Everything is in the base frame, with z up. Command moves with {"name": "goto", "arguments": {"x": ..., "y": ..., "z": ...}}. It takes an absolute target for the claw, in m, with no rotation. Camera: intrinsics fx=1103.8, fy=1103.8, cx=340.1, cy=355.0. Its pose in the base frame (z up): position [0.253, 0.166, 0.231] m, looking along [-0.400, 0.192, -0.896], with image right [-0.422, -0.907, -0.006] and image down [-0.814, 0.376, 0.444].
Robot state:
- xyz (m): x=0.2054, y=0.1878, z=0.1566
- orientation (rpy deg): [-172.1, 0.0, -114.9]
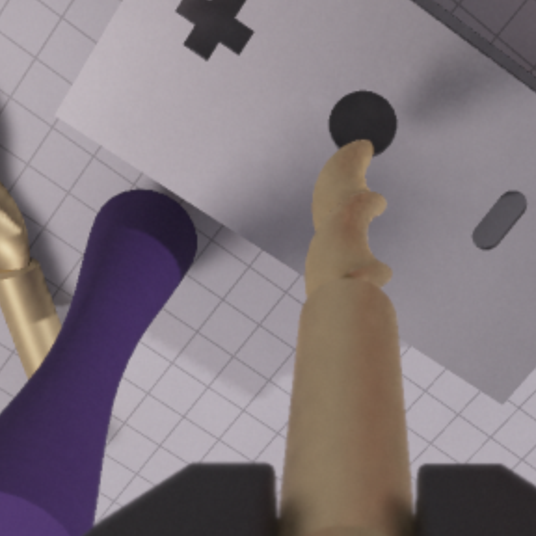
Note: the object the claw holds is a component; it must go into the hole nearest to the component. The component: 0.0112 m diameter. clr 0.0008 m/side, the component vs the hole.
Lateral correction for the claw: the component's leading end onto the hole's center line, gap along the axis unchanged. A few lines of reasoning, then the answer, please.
Now at x=0.2054, y=0.1878, z=0.1566
Move by x=-0.0004, y=-0.0025, z=0.0000
x: 0.2054 - 0.0004 = 0.2050
y: 0.1878 - 0.0025 = 0.1853
z: 0.1566 + 0.0000 = 0.1566
Answer: {"name": "goto", "arguments": {"x": 0.2050, "y": 0.1853, "z": 0.1566}}
